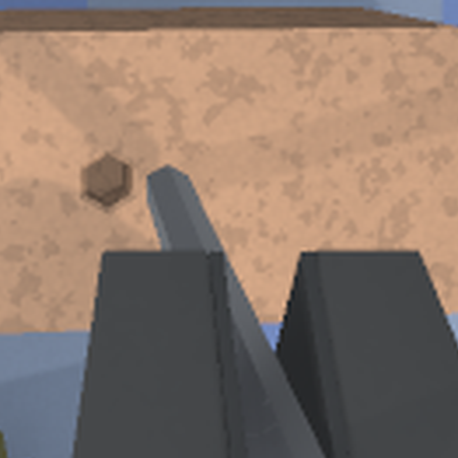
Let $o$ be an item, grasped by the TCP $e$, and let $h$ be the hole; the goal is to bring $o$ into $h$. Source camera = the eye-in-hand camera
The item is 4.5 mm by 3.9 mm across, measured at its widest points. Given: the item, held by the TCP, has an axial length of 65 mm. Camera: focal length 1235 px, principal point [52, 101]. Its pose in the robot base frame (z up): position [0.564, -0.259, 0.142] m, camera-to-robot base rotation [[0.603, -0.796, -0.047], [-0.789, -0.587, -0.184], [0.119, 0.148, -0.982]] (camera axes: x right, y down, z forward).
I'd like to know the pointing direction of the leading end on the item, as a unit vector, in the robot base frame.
[0.08, -0.09, -0.99]
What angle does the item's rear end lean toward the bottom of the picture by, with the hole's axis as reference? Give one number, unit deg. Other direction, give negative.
0.9
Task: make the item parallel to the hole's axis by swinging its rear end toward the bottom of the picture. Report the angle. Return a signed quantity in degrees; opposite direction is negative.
-0.9
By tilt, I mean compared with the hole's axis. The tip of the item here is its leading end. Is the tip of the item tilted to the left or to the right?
The tip is tilted to the right.
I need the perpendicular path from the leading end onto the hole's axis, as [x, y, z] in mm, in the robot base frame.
[-3.0, 4.2, 0.0]
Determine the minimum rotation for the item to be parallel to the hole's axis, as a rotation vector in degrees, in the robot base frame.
[5, 5, 0]
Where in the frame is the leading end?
[166, 186]
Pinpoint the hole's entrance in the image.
[109, 182]
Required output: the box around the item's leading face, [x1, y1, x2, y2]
[146, 164, 187, 208]
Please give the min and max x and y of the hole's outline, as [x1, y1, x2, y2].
[85, 156, 133, 207]
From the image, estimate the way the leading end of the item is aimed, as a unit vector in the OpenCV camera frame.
[0.00, -0.16, 0.99]
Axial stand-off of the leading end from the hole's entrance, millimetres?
2.1 mm
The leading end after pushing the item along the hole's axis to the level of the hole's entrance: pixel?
[162, 182]
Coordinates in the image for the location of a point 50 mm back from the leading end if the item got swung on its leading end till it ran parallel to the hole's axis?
[359, 384]
